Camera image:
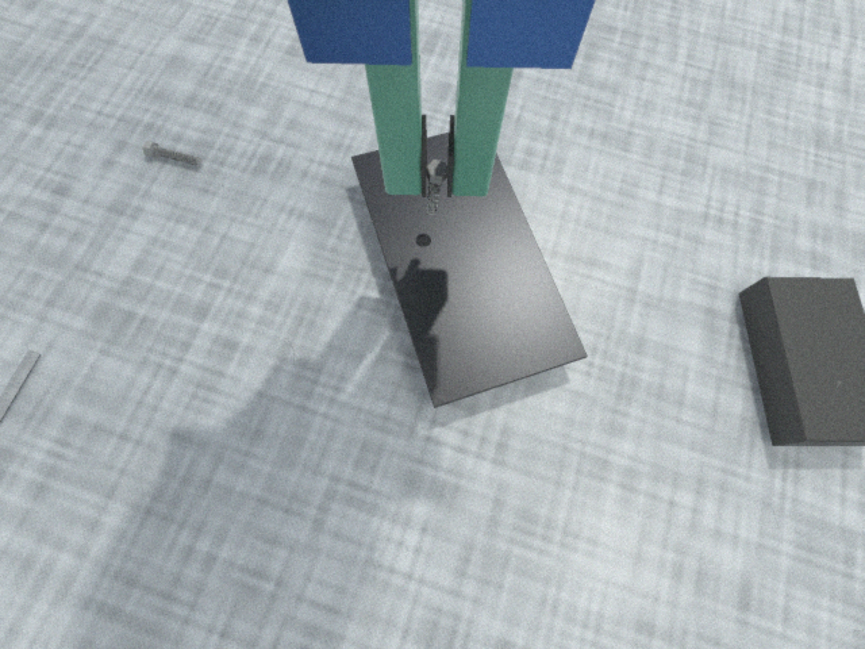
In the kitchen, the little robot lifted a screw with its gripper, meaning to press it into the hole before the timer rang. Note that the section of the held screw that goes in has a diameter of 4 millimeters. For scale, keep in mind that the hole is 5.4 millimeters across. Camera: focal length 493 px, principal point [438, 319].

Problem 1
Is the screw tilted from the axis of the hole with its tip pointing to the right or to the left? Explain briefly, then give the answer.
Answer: Tip at [431, 210]
20 mm back along its center line: [436, 177]
If it were straight, that would be at [432, 176]
The difference has a component of 3.9 px to the right
At about 3.16 px/mm, that's 3.9 / 3.16 = 1.2 mm
Its top leans asin(1.2 / 20) = 3° that way, so its tip points to the left
So: left
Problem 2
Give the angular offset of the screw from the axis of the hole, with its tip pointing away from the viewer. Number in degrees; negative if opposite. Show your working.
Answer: Tip at [431, 210]
20 mm back along its center line: [436, 177]
If it were straight, that would be at [432, 176]
The difference has a component of 1.5 px toward the viewer
At about 2.67 px/mm, that's 1.5 / 2.67 = 0.6 mm
Its top leans asin(0.6 / 20) = 2° that way, so its tip points away from the viewer
So: +2
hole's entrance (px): [423, 240]
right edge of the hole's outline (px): [430, 240]
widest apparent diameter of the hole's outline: 14 px
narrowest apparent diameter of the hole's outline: 12 px
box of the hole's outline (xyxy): [416, 234, 430, 246]
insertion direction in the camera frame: [-0.03, 0.33, 0.94]
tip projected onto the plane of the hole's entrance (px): [429, 240]
